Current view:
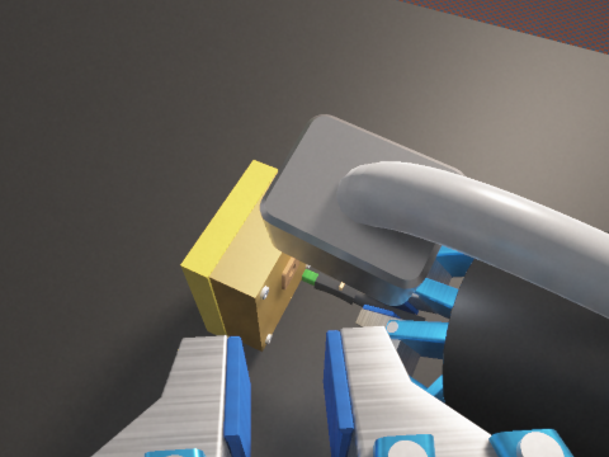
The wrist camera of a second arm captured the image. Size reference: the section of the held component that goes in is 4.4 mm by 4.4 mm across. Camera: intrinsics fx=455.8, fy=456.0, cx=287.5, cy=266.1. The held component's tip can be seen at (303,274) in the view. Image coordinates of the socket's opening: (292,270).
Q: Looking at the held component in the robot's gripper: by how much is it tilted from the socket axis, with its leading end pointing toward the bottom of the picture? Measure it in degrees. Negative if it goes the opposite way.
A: 0.0

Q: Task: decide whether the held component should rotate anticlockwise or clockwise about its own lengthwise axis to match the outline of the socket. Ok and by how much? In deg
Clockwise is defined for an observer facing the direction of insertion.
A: Can't tell exactly from this view: probably between 48.0 degrees clockwise and 10.0 degrees anticlockwise. A closer look or another angle would help.

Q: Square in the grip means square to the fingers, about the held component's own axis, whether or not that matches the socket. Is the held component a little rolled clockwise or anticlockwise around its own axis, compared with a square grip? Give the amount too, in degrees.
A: Unclear from this view: probably between 21.0 degrees clockwise and 37.0 degrees anticlockwise. A closer look or another angle would help.

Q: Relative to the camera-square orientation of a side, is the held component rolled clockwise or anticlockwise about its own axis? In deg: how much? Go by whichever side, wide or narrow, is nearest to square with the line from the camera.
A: Can't tell exactly from this view: probably between 61.0 degrees clockwise and 3.0 degrees clockwise. I'd look again from closer, or from another side.

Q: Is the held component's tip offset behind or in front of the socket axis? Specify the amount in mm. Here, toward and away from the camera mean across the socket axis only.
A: Can't tell exactly from this view: probably between 7.0 mm in front and 5.0 mm behind. I'd look again from closer, or from another side.

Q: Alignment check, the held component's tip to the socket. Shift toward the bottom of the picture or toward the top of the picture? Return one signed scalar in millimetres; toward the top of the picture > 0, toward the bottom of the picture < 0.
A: -0.1

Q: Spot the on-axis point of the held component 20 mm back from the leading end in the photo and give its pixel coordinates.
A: (345,293)

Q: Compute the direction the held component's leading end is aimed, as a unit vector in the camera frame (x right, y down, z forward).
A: [-0.90, -0.39, 0.21]

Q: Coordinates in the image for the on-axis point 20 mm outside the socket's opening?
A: (334,288)

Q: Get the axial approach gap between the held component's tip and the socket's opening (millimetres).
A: 5.3

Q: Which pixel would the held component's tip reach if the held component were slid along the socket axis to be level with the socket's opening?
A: (292,269)

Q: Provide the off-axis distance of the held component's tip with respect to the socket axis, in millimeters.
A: 0.2
